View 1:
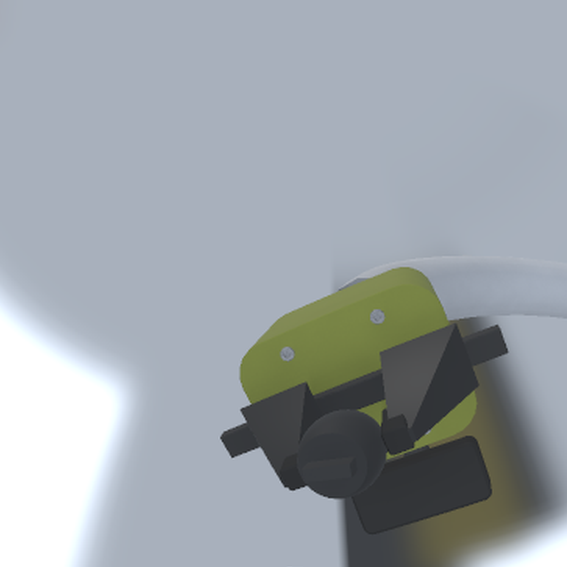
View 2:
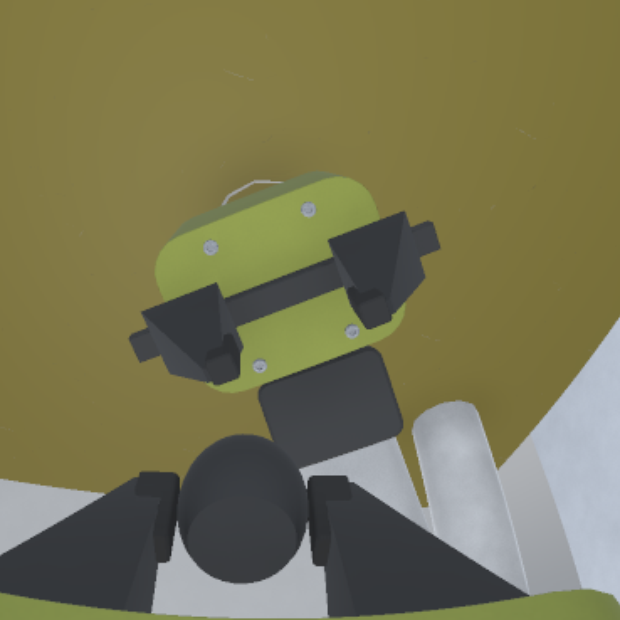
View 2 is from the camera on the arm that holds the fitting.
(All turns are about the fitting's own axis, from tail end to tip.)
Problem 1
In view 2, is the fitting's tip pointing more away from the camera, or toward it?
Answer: Away
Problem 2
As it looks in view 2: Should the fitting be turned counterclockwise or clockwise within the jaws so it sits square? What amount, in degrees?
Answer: Clockwise, 12°
